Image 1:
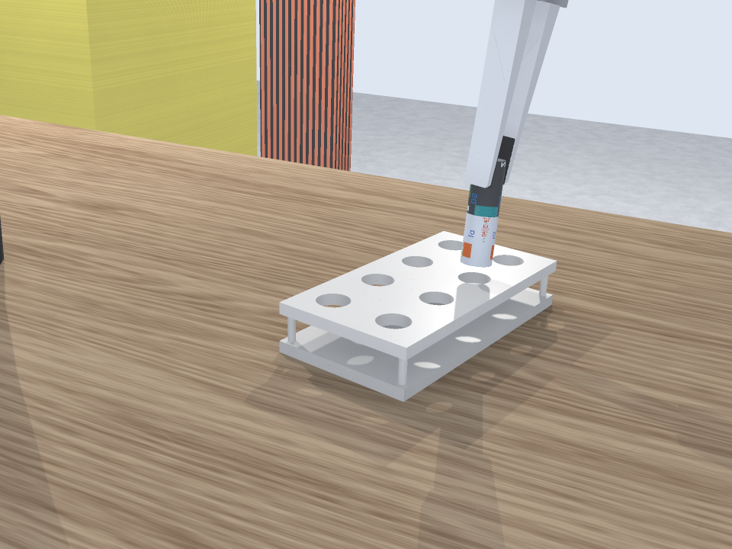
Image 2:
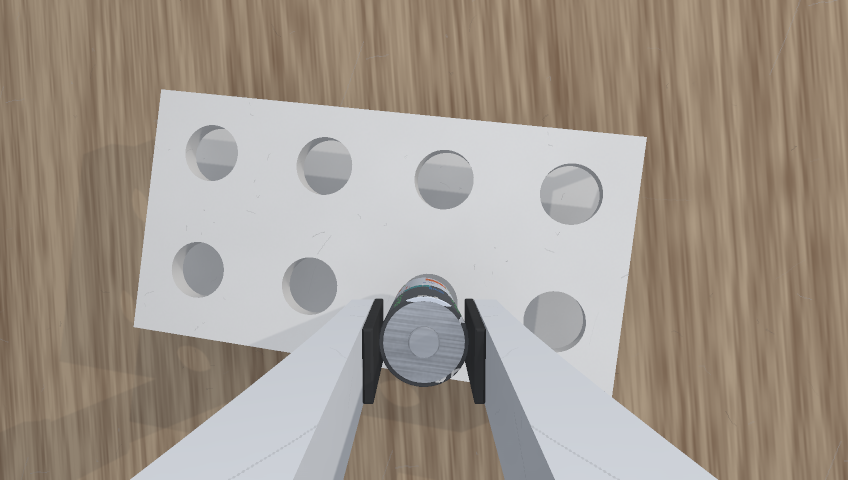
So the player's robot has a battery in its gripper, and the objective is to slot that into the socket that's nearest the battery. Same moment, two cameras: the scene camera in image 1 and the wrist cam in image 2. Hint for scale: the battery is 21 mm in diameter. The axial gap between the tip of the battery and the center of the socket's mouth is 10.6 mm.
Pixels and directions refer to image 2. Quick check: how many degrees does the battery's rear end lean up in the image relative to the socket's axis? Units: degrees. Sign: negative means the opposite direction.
0.3
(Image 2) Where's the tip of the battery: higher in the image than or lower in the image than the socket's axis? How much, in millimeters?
0 mm
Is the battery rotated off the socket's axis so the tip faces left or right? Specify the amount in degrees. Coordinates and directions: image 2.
8.3° left
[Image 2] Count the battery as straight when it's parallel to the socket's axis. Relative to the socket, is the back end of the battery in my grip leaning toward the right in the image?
Yes
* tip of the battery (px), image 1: [475, 263]
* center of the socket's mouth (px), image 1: [474, 278]
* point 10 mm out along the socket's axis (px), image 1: [475, 264]
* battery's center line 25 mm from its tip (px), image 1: [480, 226]
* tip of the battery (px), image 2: [424, 307]
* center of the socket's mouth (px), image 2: [428, 303]
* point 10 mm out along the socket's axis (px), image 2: [424, 306]
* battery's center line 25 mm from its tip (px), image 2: [424, 316]
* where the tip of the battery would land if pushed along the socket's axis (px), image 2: [428, 303]
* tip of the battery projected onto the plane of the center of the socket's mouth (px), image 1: [474, 278]
